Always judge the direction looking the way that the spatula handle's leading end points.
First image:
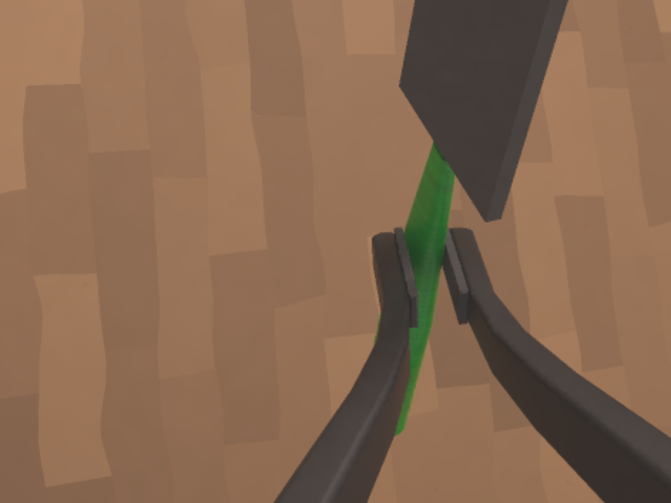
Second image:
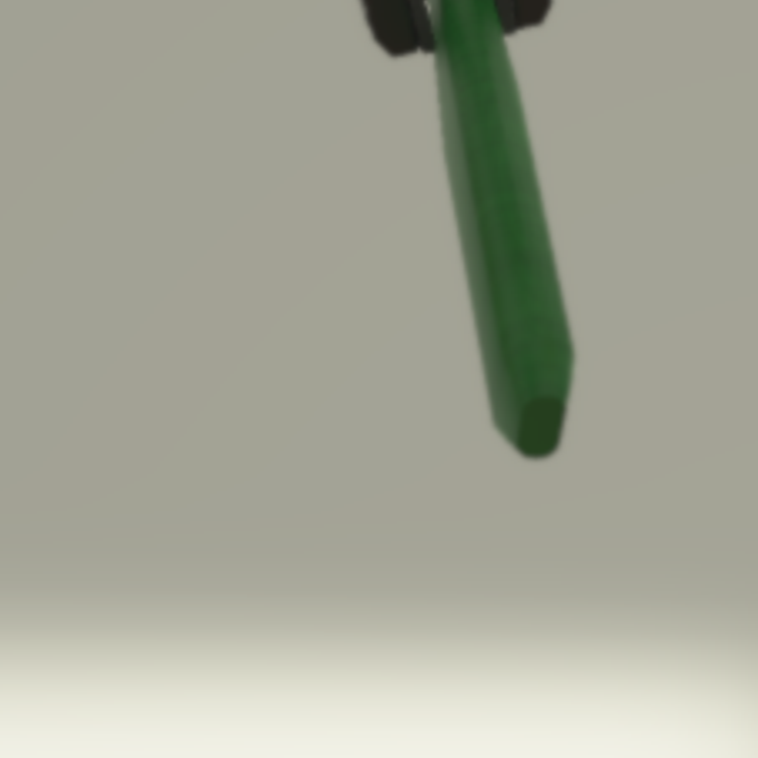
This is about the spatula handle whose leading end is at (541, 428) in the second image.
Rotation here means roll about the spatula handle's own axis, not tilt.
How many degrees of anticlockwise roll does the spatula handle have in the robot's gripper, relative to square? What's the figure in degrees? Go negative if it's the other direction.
+16

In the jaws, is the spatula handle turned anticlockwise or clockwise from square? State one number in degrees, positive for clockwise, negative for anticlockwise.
-16
